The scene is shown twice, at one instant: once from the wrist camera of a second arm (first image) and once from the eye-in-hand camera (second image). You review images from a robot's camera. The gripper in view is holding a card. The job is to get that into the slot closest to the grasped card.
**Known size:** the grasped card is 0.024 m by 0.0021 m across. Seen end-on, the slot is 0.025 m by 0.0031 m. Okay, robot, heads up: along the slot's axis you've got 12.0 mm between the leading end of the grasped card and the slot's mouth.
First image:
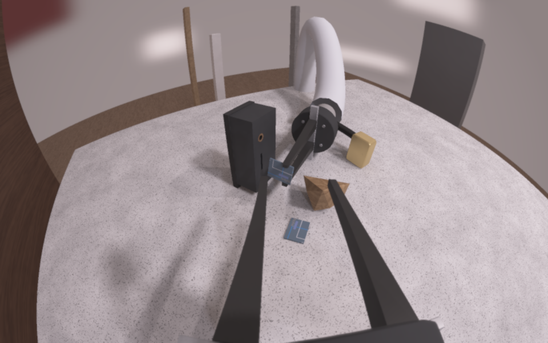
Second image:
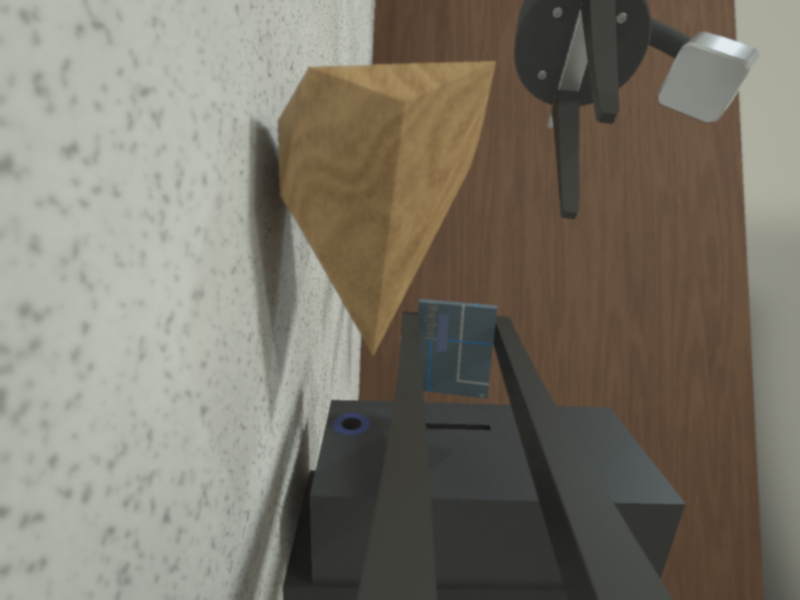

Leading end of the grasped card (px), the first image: [268, 166]
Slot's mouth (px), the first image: [261, 161]
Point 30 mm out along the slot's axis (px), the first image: [282, 169]
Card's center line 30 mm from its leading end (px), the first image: [290, 175]
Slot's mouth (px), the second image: [453, 426]
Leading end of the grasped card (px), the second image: [451, 393]
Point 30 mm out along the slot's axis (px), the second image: [462, 346]
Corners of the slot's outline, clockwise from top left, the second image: [416, 422], [489, 424], [491, 430], [417, 428]
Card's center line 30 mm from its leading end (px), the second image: [456, 309]
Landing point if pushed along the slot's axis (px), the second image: [448, 423]
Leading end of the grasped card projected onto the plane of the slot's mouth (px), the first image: [260, 163]
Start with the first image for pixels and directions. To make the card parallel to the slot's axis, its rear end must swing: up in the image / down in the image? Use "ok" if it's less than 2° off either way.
ok
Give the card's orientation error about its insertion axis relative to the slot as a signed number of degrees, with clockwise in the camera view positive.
11.8°
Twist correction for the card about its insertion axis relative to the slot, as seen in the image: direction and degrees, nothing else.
counterclockwise 11.8°
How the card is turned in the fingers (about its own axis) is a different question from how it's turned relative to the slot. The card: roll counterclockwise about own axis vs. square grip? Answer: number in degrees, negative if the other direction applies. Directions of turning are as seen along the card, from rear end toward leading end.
-10.8
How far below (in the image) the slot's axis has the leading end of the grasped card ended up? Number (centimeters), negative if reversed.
0.24
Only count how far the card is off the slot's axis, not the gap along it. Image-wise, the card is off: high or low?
Low
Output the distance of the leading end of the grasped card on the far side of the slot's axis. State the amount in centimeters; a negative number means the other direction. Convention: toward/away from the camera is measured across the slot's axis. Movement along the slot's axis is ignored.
-0.01
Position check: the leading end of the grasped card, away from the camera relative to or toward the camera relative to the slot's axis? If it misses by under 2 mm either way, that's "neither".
neither
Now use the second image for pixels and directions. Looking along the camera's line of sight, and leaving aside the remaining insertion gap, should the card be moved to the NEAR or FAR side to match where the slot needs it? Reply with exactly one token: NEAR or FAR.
NEAR
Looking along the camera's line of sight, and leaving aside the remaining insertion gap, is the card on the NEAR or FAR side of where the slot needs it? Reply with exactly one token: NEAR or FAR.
FAR
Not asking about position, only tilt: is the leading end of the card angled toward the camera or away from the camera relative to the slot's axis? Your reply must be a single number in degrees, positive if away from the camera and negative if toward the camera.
0.4
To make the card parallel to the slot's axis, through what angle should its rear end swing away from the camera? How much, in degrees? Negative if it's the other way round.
0.4
